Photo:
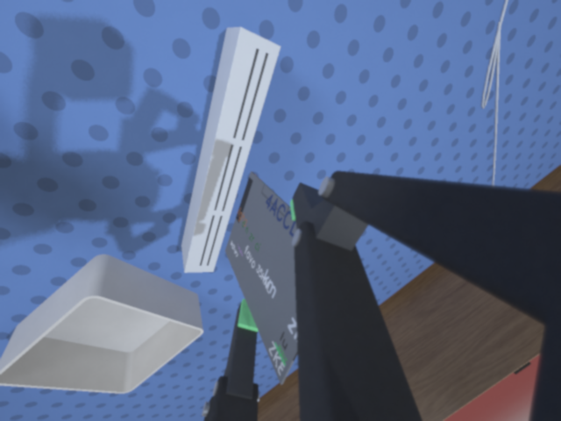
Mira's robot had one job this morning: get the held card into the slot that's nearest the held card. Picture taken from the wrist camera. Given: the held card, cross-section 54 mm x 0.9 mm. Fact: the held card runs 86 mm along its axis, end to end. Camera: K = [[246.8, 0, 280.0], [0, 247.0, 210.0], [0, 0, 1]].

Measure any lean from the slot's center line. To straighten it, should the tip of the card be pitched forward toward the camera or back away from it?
The tip should be pitched forward toward the camera.
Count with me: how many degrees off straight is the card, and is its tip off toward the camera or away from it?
6.4 degrees, away from the camera.
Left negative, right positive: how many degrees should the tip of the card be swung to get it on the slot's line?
4.5°
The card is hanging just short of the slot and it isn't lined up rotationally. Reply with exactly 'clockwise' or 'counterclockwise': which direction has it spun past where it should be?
clockwise
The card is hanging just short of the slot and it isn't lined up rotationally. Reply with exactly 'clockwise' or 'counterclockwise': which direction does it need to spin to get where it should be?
counterclockwise
